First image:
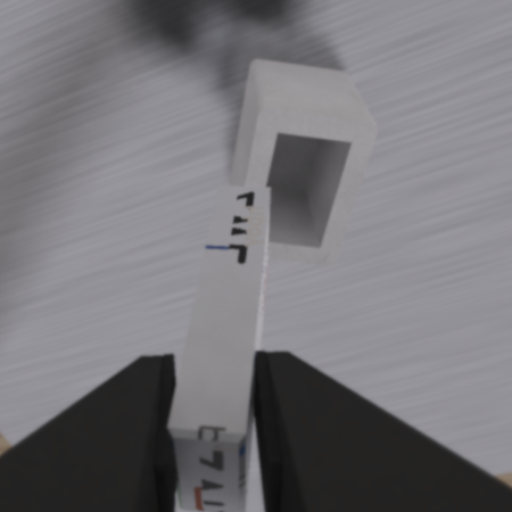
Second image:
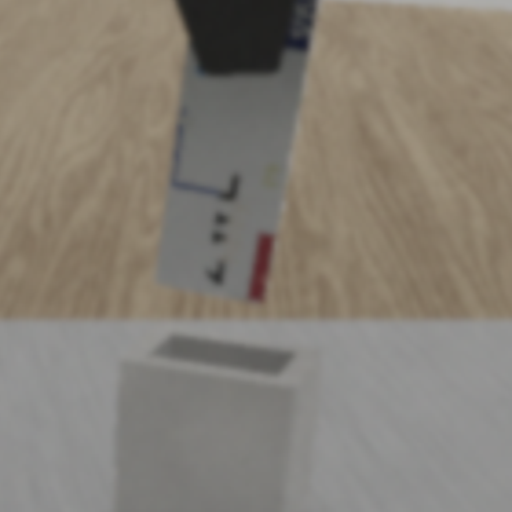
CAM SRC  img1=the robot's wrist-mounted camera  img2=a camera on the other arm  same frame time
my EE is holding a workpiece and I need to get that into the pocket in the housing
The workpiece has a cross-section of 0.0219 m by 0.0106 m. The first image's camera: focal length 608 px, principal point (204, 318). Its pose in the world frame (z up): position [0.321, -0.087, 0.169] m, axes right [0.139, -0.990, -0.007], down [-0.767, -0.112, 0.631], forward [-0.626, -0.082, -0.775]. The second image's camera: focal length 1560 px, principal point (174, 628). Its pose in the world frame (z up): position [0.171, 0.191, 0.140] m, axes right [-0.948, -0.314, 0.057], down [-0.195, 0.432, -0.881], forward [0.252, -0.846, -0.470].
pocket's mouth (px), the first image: (300, 194)
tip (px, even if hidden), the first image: (244, 228)
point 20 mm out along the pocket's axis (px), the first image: (310, 238)
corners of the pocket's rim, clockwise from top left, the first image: (277, 132), (351, 142), (320, 248), (254, 240)
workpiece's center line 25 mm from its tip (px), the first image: (233, 308)
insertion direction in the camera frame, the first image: [0.01, -0.63, 0.78]
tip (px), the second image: (212, 286)
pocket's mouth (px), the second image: (223, 354)
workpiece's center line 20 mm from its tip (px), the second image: (227, 189)
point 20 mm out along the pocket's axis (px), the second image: (230, 260)
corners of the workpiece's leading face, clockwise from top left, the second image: (165, 268), (264, 287), (259, 304), (158, 285)
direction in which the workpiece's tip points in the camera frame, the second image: [-0.13, 0.80, 0.59]
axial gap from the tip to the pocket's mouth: 18.3 mm
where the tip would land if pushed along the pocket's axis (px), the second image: (205, 374)
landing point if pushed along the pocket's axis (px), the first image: (241, 188)

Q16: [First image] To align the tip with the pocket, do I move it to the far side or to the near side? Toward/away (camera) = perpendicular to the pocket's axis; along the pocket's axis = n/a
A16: far side

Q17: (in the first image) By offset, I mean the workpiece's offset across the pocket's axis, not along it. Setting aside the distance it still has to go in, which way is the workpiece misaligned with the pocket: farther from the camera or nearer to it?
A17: Nearer

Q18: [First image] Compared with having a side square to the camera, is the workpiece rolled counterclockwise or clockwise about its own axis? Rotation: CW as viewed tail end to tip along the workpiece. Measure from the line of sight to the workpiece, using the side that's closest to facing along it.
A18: counterclockwise

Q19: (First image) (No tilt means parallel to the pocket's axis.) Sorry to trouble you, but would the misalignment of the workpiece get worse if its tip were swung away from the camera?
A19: No

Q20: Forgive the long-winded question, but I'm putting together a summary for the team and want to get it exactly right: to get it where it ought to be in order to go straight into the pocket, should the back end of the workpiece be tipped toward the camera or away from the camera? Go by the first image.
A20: Toward

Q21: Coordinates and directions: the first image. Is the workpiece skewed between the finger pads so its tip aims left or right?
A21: right

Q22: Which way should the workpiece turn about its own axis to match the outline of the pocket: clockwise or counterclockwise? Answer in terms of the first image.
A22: clockwise

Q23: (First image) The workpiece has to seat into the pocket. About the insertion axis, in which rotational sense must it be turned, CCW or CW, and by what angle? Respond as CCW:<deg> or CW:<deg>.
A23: CW:10

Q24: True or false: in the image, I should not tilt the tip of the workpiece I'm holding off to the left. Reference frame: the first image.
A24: False

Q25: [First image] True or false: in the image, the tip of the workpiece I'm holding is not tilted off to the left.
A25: True

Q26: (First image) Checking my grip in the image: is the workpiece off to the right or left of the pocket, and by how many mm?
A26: Left, 13.6 mm

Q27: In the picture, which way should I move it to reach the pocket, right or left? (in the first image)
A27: right

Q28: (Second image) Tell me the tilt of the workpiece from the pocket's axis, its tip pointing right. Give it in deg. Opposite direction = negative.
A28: -5

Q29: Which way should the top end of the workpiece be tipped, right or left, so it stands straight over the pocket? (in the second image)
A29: It should be tipped left.

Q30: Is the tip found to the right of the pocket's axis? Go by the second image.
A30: no

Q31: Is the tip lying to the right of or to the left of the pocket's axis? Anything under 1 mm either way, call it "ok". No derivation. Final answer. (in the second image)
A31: left
